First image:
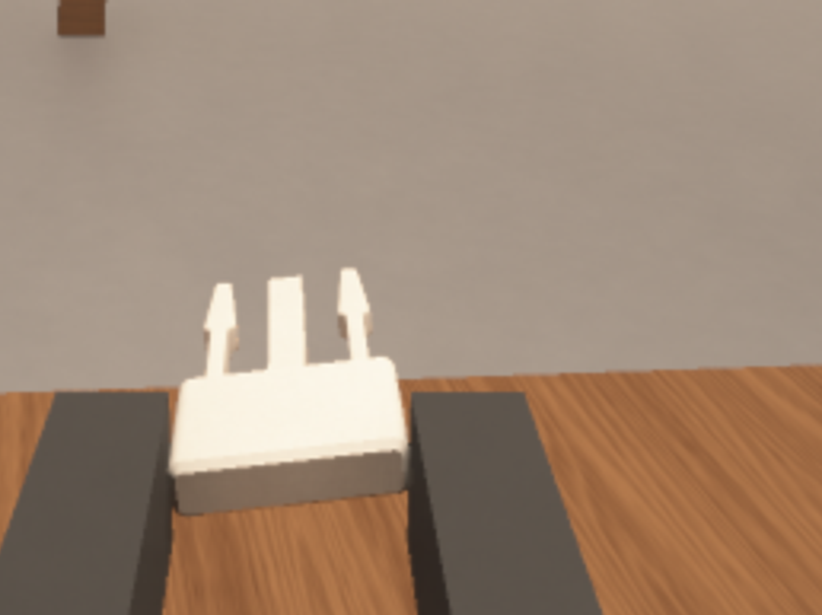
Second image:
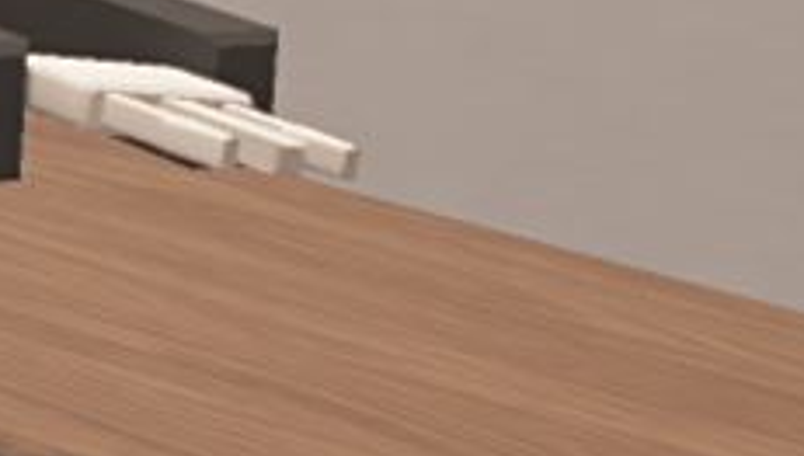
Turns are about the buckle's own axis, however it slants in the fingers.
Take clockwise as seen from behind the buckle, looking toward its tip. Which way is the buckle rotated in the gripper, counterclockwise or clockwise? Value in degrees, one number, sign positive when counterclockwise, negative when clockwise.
7

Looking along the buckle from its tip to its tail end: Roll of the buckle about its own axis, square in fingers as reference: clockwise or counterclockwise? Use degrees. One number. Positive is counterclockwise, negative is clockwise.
-7
